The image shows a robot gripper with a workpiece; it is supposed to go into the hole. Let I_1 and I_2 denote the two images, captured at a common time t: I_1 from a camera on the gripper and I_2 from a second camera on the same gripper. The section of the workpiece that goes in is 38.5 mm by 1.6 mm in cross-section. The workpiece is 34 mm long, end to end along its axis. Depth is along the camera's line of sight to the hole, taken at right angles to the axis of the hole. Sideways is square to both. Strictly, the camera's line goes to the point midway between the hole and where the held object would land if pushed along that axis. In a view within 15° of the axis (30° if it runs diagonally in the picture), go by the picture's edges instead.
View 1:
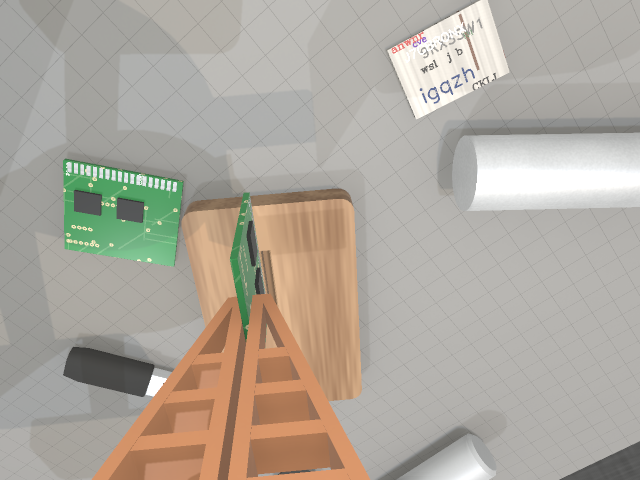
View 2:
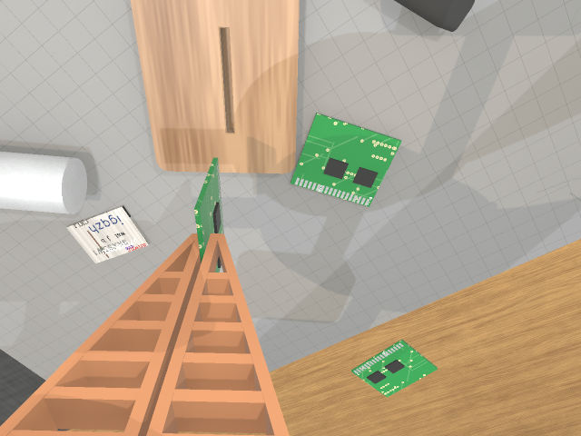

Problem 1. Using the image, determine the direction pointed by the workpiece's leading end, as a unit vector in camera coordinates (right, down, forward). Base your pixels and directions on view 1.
[-0.05, -0.48, 0.87]

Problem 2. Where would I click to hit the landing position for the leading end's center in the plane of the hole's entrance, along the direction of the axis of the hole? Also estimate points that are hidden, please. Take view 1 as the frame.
[261, 209]

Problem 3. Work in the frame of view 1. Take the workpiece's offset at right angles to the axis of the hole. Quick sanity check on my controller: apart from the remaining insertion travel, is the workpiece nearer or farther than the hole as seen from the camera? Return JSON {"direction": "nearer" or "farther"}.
{"direction": "nearer"}

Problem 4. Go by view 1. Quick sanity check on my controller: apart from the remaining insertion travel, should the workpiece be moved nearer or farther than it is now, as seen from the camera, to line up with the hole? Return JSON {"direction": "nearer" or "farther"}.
{"direction": "farther"}

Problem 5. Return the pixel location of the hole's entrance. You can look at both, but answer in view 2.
[227, 84]

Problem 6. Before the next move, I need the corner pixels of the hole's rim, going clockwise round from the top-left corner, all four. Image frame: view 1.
[260, 251], [269, 251], [281, 338], [274, 339]

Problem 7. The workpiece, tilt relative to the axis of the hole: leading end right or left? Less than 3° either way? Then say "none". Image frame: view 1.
none

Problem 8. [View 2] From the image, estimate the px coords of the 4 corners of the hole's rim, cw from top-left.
[219, 28], [228, 28], [233, 133], [226, 133]

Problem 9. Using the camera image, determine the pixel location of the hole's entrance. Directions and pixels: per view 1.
[271, 297]

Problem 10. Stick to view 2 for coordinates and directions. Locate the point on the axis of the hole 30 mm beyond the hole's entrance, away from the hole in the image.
[214, 110]

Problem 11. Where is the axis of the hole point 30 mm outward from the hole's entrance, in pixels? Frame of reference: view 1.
[268, 352]

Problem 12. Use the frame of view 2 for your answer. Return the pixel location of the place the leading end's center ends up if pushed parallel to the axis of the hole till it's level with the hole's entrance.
[230, 169]

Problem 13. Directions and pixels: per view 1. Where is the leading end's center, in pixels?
[256, 254]

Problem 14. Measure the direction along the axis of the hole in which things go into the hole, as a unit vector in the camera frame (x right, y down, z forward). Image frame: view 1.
[-0.05, -0.48, 0.87]

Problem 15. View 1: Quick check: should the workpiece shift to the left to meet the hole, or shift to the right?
It should shift to the right.

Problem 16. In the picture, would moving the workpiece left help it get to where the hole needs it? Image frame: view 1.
No

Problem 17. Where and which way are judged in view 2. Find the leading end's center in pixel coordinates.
[219, 204]

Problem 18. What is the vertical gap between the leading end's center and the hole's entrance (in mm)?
29 mm
